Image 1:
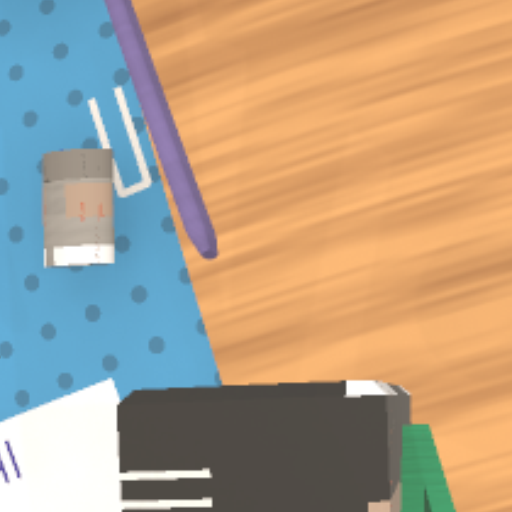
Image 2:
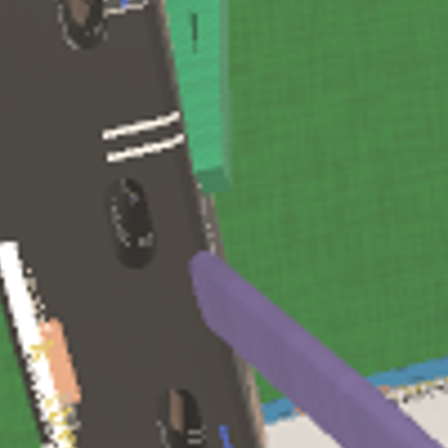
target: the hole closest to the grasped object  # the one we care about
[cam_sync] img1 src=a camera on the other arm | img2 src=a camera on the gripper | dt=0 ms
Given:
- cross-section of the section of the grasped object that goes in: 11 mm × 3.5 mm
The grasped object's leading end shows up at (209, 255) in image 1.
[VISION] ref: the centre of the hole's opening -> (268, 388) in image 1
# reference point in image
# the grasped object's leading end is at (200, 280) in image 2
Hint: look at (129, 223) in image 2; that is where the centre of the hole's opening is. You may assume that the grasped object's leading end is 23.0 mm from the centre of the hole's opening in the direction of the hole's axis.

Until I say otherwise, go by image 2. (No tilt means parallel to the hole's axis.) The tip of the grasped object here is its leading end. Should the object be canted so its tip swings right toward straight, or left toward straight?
Right
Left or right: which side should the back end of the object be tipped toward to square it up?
Left
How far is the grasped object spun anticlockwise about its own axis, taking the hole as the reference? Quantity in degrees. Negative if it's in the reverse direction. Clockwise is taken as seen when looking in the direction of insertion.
-1
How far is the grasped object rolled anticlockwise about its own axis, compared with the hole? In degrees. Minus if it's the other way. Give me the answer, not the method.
-1
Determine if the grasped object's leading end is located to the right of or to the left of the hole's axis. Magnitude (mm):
right, 10.4 mm
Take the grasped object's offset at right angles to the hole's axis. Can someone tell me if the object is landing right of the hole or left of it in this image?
It's landing right of it.
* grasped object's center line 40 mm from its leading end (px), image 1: (137, 56)
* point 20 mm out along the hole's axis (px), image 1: (265, 267)
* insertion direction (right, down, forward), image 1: [0.03, 1.00, 0.07]
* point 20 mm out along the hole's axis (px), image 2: (124, 270)
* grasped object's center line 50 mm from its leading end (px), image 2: (350, 411)
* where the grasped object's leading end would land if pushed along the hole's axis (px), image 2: (200, 226)
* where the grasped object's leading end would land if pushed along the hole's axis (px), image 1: (212, 391)
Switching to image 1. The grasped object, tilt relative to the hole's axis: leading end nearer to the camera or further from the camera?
nearer
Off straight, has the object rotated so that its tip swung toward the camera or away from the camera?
Toward the camera
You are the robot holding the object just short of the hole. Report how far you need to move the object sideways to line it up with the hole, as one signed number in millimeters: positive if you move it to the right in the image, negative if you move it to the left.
+9.3 mm
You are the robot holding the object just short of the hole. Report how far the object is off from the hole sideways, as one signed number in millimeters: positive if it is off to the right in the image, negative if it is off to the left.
-9.3 mm
